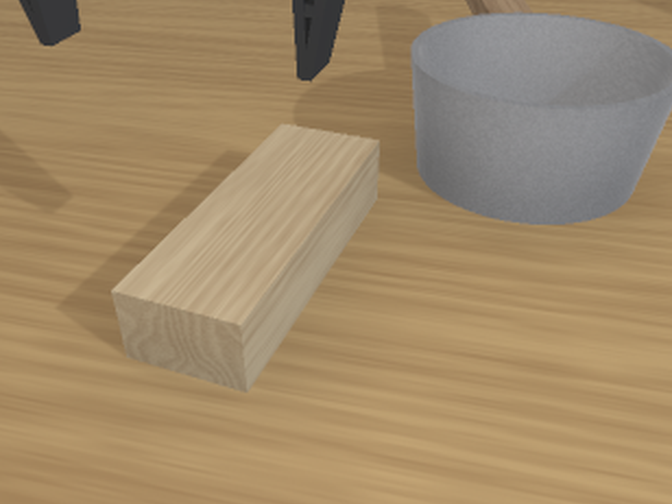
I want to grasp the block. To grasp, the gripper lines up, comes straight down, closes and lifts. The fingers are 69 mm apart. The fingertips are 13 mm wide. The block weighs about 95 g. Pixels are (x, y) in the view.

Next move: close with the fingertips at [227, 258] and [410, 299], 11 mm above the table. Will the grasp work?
No
